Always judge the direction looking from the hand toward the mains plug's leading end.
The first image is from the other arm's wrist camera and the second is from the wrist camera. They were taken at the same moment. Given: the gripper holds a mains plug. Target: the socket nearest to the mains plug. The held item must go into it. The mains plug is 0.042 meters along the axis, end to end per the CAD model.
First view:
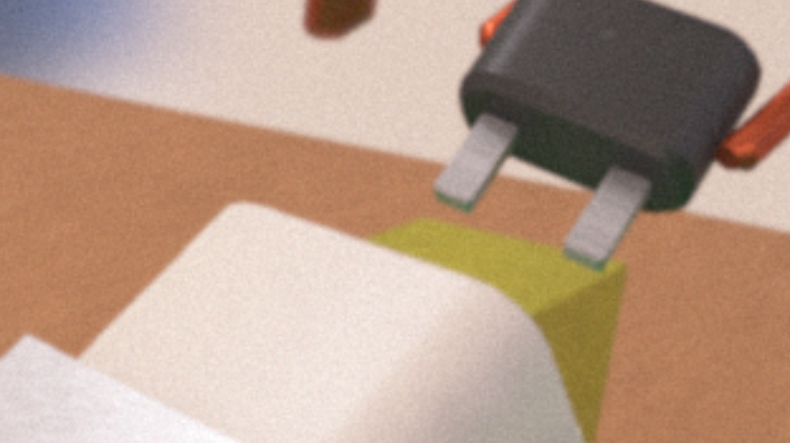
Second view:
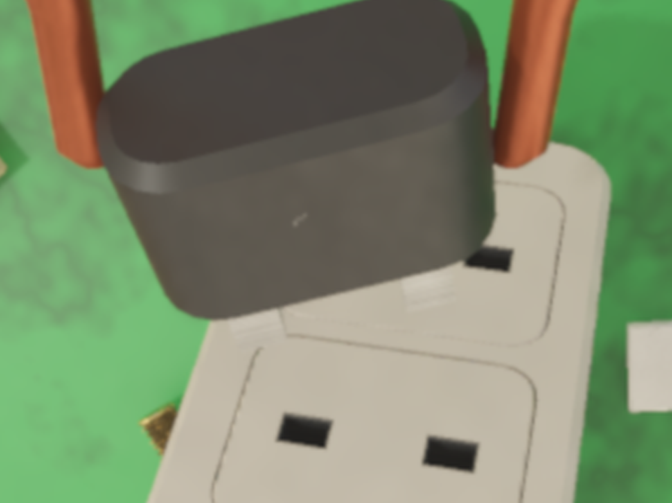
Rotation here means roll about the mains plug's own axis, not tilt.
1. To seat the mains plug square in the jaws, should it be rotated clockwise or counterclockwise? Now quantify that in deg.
Clockwise, 9°
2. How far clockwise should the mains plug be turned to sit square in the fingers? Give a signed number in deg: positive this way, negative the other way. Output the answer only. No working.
9
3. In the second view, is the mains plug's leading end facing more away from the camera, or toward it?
Away
